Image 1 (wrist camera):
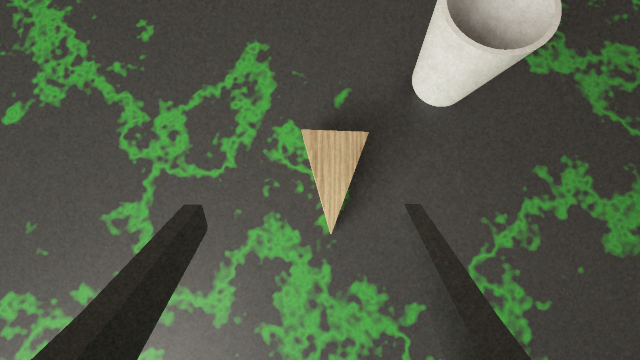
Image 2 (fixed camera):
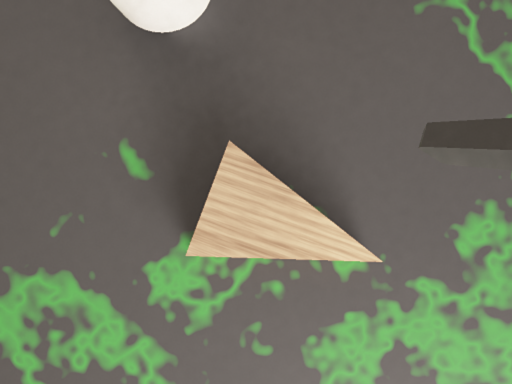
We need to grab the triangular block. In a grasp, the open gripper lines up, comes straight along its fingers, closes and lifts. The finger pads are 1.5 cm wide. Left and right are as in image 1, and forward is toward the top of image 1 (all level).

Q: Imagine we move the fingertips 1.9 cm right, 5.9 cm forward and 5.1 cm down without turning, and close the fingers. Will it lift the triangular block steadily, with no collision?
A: No.

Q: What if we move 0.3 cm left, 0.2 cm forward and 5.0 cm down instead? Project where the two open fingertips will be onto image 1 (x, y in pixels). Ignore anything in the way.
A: (233, 216) and (373, 216)

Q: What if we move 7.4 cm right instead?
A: (366, 215) and (565, 215)
